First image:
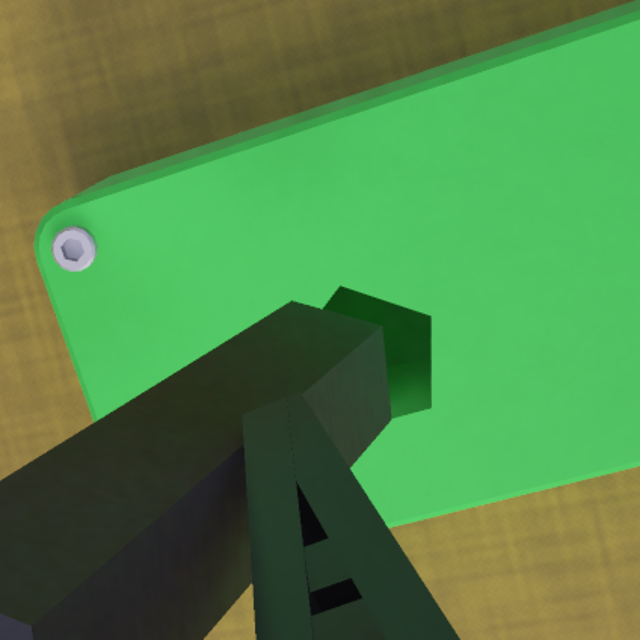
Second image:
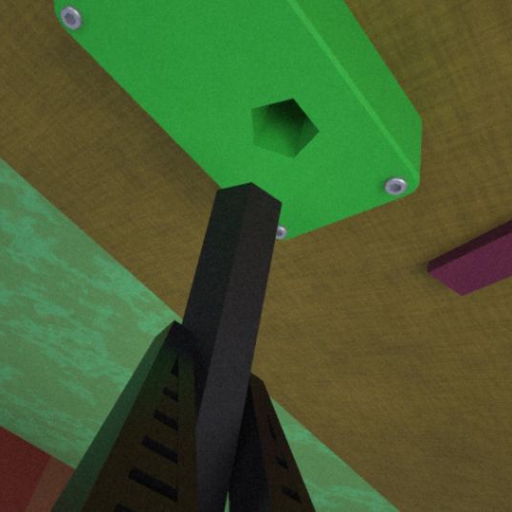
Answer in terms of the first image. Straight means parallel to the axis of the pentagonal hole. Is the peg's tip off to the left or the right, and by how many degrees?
The right, 11.7°
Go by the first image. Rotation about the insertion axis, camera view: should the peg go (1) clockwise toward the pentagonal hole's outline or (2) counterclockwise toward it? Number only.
1
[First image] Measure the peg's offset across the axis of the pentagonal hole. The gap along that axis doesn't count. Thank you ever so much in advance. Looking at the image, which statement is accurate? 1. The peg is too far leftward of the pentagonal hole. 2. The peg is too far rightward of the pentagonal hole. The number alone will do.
1
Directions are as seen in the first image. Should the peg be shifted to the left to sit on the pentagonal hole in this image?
No
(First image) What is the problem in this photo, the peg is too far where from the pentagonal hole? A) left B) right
A
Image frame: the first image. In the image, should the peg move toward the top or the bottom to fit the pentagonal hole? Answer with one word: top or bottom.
bottom
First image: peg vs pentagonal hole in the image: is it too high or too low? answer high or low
high
